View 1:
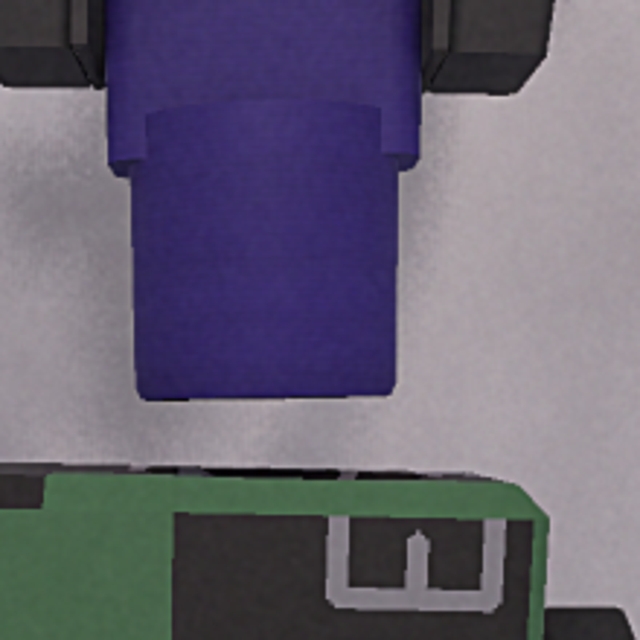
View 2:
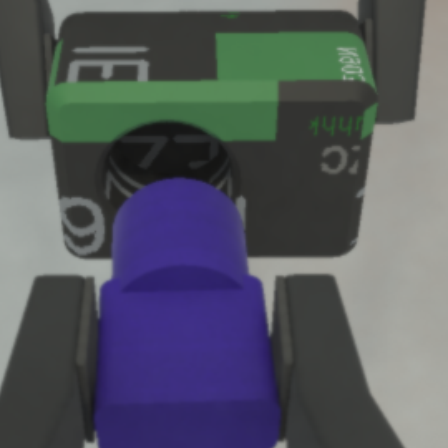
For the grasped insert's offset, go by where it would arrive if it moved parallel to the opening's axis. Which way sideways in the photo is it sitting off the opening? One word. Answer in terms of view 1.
left
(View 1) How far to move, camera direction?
4.7 mm toward the camera.
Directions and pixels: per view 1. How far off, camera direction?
4.7 mm too far from the camera.
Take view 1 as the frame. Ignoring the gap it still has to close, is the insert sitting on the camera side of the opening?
No
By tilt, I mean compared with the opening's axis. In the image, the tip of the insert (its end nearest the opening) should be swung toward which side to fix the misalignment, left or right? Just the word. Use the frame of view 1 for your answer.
left
